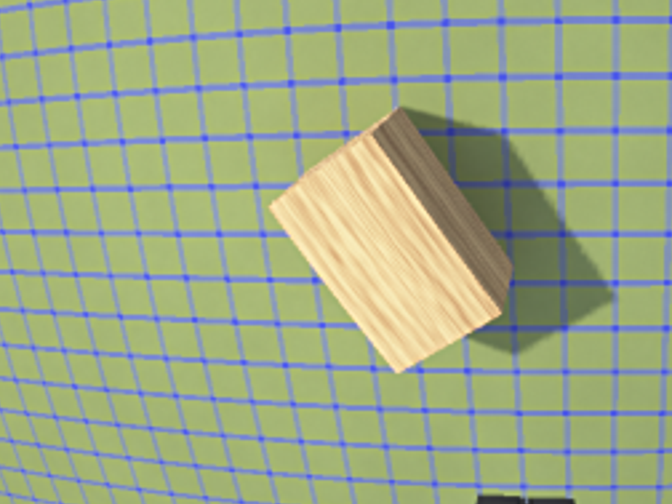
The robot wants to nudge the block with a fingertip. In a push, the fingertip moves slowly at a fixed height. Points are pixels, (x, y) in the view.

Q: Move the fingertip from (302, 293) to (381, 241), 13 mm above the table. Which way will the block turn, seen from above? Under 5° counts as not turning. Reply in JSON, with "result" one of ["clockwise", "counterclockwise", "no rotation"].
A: {"result": "no rotation"}
